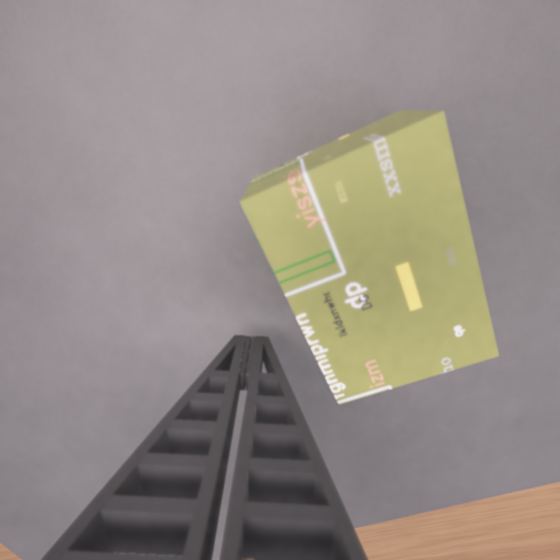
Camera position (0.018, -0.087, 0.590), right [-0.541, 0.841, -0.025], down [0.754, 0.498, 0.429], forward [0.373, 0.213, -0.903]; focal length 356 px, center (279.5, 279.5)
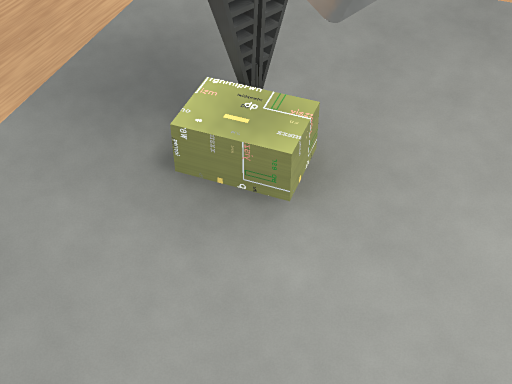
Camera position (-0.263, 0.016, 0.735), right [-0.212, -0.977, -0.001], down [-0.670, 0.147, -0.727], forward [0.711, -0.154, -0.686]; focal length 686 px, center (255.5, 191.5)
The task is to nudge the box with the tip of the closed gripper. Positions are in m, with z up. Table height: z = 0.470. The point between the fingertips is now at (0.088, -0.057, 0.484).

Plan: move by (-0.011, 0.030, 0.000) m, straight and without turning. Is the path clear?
No.
